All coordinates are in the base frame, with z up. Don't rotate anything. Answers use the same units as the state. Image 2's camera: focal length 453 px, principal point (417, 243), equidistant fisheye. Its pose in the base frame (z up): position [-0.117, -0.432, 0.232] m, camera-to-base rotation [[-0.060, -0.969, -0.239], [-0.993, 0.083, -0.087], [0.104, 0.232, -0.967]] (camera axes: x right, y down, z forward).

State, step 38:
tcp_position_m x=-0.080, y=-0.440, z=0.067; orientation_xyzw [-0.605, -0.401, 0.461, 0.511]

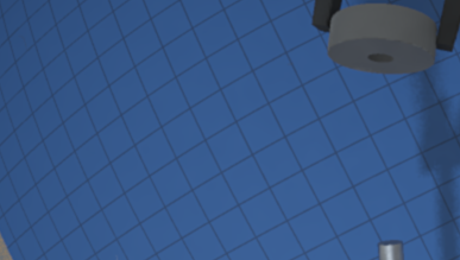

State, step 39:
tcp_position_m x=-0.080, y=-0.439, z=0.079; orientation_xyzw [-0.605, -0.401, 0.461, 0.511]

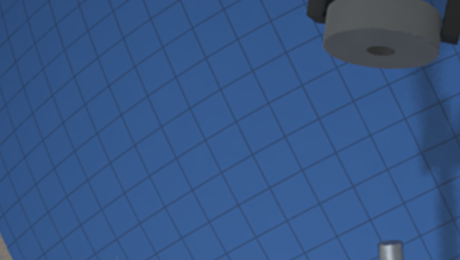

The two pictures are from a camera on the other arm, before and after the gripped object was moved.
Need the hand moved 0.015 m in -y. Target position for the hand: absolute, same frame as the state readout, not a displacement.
x=-0.080, y=-0.454, z=0.079

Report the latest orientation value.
[-0.605, -0.401, 0.461, 0.511]
